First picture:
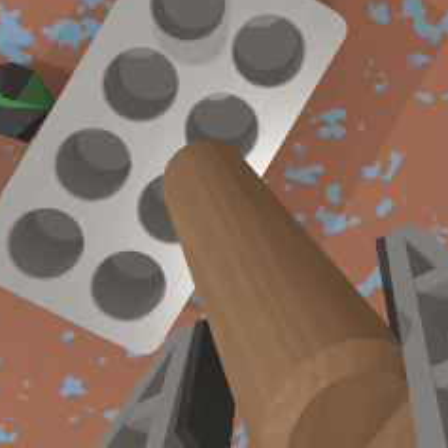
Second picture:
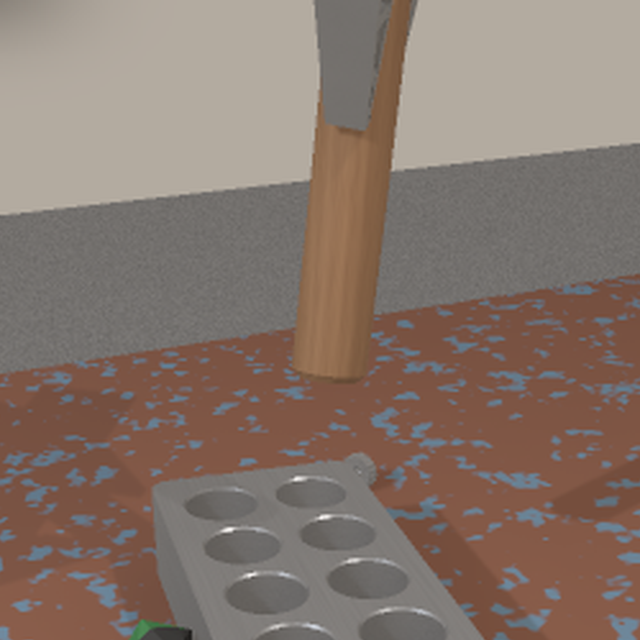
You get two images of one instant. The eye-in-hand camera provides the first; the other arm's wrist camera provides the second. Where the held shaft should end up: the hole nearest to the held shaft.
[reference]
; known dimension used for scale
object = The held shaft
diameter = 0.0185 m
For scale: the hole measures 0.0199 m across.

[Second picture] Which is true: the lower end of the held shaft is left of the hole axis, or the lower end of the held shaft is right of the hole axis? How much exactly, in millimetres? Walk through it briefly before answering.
Tip at (328, 378), hole at (337, 532)
Gap along the axis ≈ 42.8 mm
Pushed straight in, it lands at (327, 533)
Its miss has a component of 10.5 px left
Scale that way ≈ 3.8 px/mm
Offset = 10.5 / 3.8 = 2.8 mm
So: 2.8 mm left

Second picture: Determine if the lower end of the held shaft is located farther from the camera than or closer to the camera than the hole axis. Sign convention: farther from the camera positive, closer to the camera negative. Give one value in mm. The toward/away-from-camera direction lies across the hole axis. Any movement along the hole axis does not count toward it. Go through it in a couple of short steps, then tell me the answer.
The second picture: tip at (328, 378), hole at (337, 532)
The first picture: tip at (204, 178), hole at (222, 130)
Let g be the gap along the axis, d the offset away from the second picture's camera, and s the offset to the right in the second picture
s ≈ -2.8 mm
In the second picture it looks 37.7 mm out along the axis: 0.89 g + 0.46 d = 37.7
In the first picture it looks 10.7 mm out along the axis: 0.27 g - 0.72 d + 0.64 s = 10.7
Solving: g = 43.0 mm, d = -1.2 mm
So: -1.2

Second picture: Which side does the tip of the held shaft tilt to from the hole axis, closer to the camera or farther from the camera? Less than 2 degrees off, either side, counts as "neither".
Closer
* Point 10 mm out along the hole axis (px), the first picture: (220, 140)
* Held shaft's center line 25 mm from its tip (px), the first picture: (226, 217)
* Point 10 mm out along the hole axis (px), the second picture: (338, 497)
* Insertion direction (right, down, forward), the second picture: [0.01, 0.86, 0.51]
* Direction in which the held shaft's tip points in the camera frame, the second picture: [-0.10, 0.94, 0.34]
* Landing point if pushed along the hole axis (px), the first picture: (212, 125)
